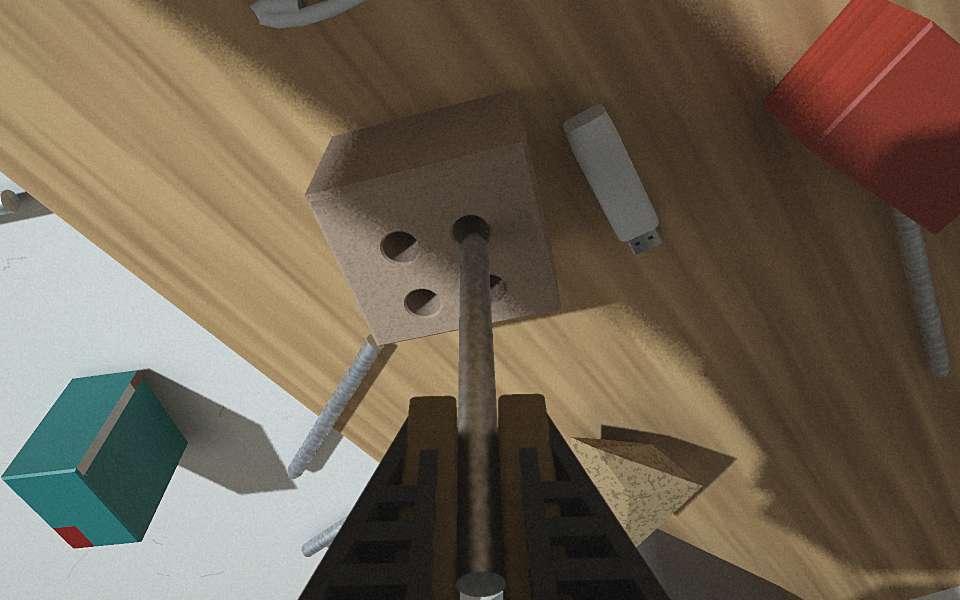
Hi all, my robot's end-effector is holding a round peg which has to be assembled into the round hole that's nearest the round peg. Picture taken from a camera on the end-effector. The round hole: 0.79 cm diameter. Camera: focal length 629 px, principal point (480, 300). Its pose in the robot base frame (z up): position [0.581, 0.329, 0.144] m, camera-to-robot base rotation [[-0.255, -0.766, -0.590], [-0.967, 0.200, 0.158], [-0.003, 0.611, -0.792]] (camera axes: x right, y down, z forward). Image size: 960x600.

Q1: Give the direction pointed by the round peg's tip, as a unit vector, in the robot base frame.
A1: [0.01, 0.02, -1.00]
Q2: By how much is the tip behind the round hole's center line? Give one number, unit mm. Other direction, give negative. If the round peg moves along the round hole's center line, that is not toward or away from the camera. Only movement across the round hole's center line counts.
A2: 1
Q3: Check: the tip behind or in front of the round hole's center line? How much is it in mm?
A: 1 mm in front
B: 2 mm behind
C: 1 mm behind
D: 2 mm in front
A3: C
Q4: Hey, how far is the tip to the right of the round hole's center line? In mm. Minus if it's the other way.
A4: 1
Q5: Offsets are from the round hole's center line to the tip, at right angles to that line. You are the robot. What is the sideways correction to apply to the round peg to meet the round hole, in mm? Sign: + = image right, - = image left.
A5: -1 mm
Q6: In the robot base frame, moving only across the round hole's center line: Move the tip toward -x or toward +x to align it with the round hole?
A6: +x
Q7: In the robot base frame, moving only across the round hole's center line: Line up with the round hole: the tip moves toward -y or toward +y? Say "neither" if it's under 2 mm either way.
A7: neither
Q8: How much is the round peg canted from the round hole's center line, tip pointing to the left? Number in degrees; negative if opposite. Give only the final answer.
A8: 1
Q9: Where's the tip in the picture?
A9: (473, 239)
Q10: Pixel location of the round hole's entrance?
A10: (471, 232)
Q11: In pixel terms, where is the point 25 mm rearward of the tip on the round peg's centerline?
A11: (475, 314)
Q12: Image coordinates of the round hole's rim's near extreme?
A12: (471, 216)
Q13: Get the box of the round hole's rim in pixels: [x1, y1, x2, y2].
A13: [452, 216, 489, 248]
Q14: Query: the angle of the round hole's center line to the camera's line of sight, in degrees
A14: 32 degrees
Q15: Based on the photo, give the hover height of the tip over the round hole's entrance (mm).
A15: 2 mm
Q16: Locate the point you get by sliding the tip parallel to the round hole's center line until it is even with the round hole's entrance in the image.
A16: (473, 235)
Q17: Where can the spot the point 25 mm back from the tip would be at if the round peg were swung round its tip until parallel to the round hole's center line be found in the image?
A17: (472, 314)
